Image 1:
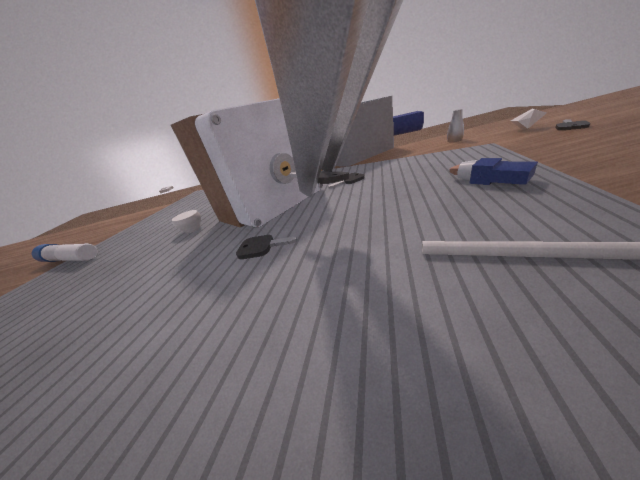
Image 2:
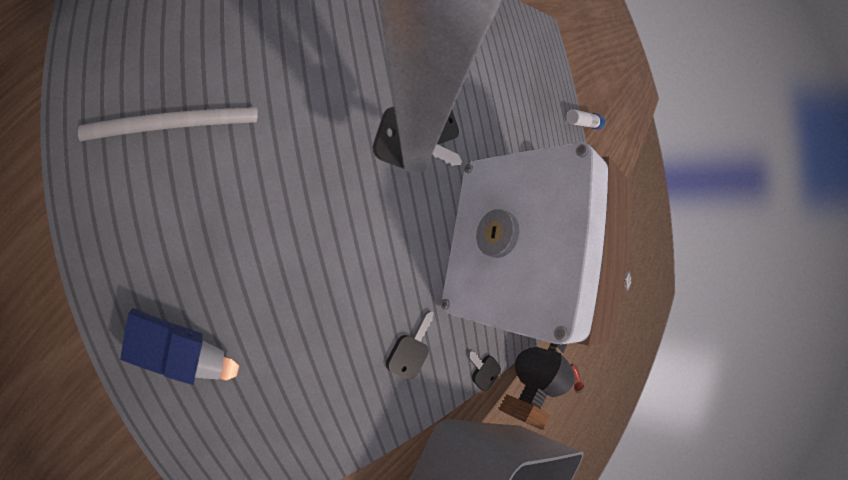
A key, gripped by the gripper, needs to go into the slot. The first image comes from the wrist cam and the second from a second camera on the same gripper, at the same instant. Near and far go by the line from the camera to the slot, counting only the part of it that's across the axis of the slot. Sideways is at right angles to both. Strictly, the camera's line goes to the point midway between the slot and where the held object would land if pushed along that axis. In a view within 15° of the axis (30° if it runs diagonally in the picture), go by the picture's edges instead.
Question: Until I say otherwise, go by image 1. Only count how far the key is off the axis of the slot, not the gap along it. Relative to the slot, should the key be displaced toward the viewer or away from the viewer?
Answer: Away from the viewer
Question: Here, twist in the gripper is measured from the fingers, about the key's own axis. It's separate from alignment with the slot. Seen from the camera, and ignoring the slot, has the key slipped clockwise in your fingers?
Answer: Yes
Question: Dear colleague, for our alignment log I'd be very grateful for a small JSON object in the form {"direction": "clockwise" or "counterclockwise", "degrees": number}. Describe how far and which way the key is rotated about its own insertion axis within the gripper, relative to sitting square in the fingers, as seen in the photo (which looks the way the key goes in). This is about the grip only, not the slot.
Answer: {"direction": "clockwise", "degrees": 31}
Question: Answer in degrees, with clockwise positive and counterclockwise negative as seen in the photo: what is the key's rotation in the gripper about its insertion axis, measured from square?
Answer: +31°
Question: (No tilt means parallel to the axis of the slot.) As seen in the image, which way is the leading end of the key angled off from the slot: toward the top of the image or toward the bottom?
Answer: top
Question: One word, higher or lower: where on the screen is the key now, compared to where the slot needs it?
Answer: lower
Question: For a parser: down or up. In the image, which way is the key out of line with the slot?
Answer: down
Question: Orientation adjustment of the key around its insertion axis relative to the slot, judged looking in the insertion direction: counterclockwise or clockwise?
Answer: counterclockwise
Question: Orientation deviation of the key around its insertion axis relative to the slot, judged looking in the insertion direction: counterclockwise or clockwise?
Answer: clockwise
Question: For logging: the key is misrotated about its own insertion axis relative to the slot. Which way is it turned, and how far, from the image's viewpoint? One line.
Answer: clockwise 11 degrees
